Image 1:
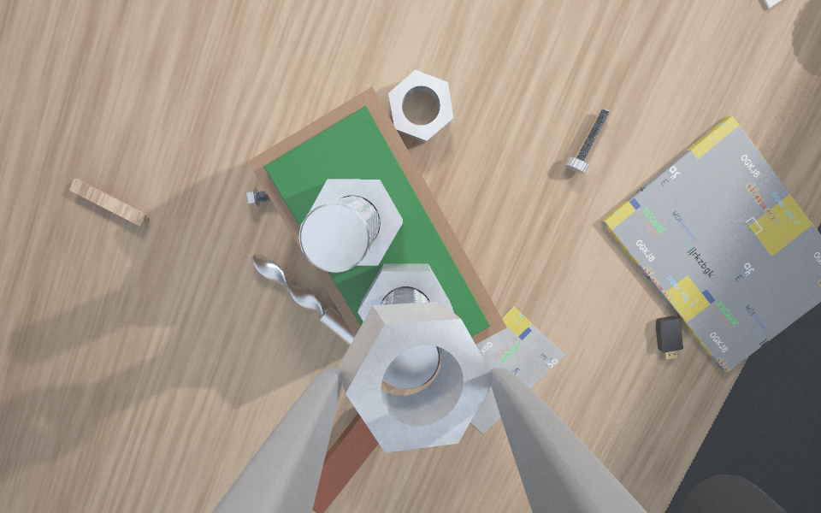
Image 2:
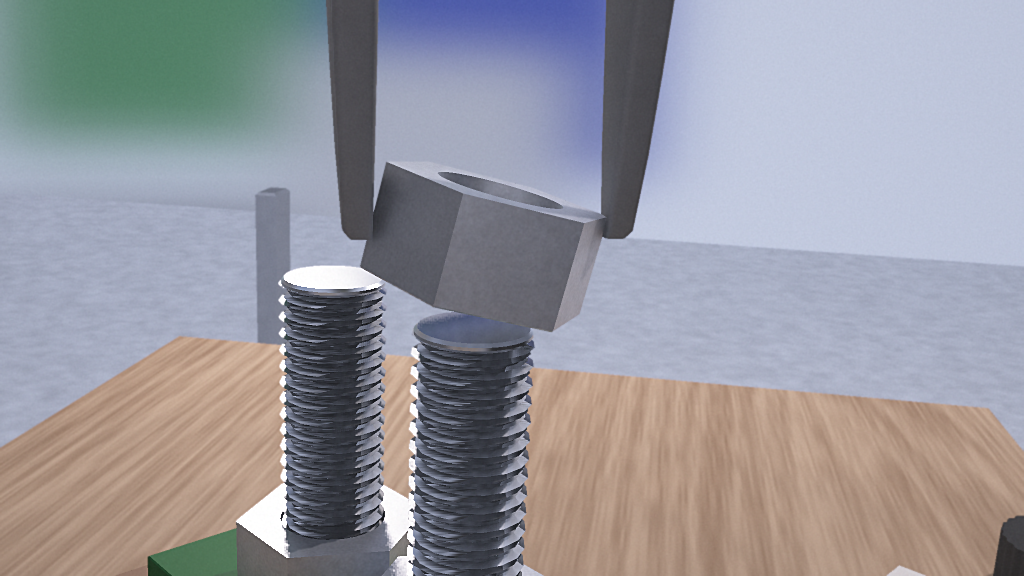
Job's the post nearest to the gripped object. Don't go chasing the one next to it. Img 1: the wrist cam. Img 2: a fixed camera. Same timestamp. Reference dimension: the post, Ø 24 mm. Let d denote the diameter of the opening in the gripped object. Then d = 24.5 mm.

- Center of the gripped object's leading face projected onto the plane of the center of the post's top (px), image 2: (471, 324)
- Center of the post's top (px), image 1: (406, 358)
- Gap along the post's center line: 6.3 mm
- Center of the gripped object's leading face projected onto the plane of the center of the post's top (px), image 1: (406, 353)
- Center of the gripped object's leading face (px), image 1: (406, 360)
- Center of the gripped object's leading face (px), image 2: (472, 292)
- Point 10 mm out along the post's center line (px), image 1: (406, 369)
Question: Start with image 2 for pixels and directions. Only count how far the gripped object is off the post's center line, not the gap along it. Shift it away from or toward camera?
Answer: Toward
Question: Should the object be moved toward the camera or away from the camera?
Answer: toward the camera
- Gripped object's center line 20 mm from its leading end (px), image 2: (500, 192)
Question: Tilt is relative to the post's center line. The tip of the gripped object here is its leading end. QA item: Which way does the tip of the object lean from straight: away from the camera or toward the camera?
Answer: The tip leans 3° toward the camera.
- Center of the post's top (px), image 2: (473, 326)
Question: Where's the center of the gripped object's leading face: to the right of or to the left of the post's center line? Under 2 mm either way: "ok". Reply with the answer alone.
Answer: ok
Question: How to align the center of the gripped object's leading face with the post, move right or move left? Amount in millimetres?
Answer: Right, 0.5 mm
